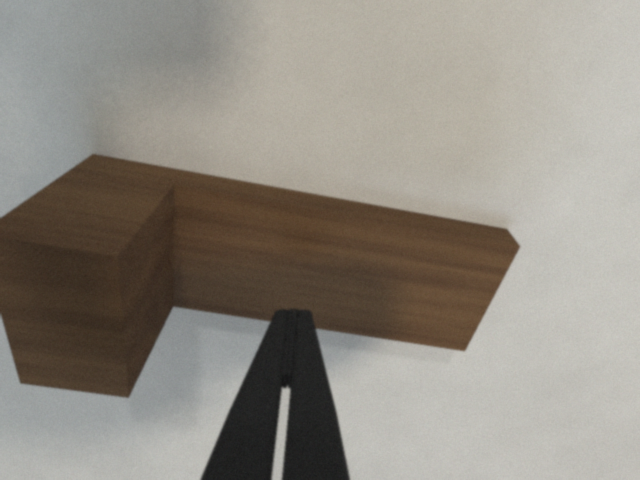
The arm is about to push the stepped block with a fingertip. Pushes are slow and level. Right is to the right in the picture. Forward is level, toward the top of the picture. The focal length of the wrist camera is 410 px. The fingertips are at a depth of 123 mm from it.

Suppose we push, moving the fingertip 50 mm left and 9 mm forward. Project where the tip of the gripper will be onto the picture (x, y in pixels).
(120, 288)

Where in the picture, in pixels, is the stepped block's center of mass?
(225, 268)

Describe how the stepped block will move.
It slides along with almost no turn.

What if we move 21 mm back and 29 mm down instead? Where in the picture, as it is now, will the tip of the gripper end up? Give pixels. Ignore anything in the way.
(300, 305)

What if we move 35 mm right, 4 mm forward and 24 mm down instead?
(401, 259)
